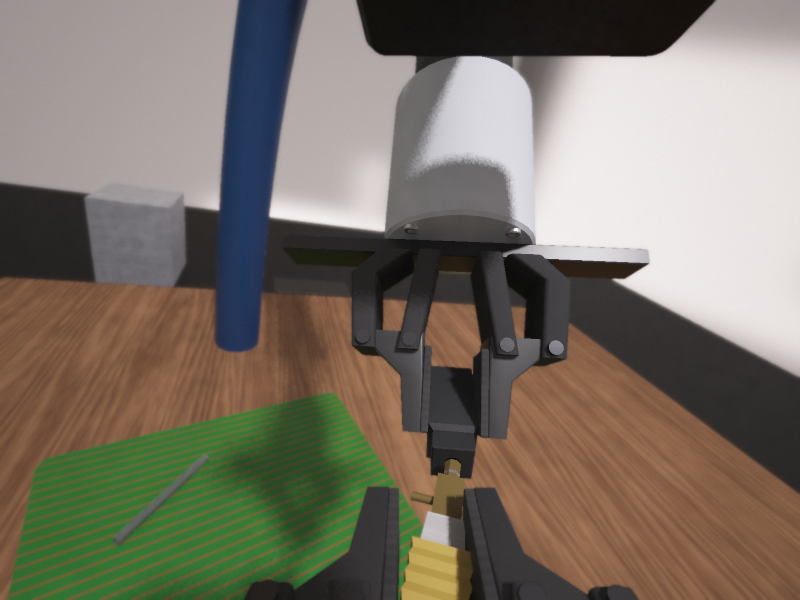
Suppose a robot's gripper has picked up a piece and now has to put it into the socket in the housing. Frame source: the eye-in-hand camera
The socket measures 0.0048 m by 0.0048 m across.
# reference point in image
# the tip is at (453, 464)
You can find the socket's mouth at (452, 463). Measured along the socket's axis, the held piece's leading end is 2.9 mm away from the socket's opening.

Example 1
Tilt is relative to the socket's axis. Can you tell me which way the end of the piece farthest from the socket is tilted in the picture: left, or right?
Left
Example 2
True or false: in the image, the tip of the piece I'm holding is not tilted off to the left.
True
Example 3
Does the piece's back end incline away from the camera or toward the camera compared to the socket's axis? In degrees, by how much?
toward, 1.0°
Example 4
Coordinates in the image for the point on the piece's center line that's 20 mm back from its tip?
(444, 530)
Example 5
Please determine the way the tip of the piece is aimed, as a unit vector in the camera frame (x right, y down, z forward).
[0.23, -0.43, 0.87]
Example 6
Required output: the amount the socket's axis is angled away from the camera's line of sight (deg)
50.3°
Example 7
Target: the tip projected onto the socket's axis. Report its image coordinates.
(452, 471)
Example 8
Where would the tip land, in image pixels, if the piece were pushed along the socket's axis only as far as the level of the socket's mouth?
(452, 456)
